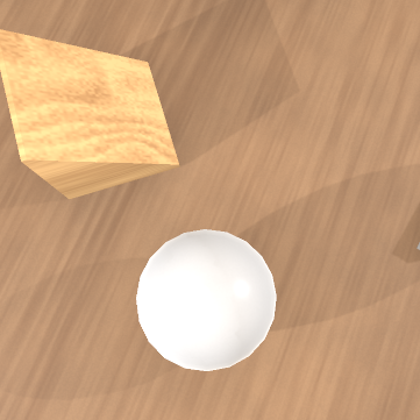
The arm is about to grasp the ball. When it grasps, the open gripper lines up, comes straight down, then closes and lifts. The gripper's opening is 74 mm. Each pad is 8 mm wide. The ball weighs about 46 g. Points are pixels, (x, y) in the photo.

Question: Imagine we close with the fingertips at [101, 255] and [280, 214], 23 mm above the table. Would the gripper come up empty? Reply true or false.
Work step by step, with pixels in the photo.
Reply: Way in: clear.
The fingers overlap it by 18 mm from their tips.
They meet a corner or a slope.
That's too steep for friction to hold.
Answer: true
